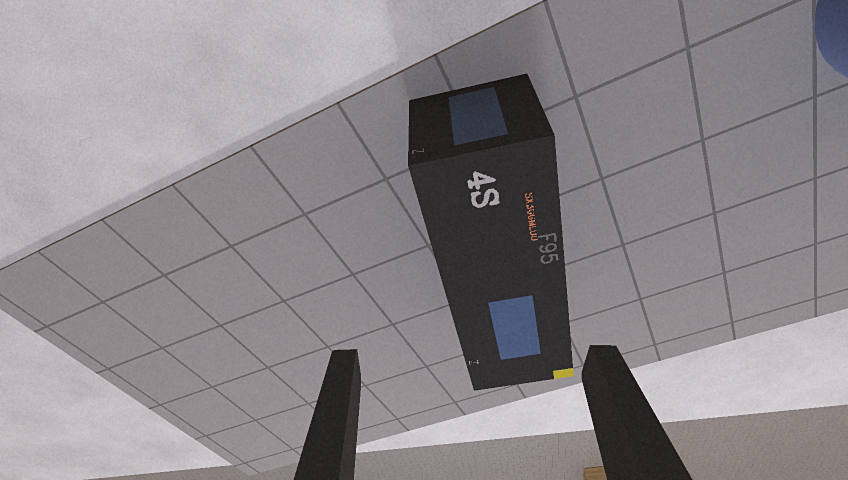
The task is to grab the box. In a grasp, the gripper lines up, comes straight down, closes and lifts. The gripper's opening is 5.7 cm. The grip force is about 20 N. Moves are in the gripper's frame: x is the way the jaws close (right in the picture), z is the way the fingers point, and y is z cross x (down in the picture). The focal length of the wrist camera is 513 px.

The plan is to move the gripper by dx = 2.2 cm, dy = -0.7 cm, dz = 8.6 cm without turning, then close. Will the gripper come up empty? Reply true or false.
true
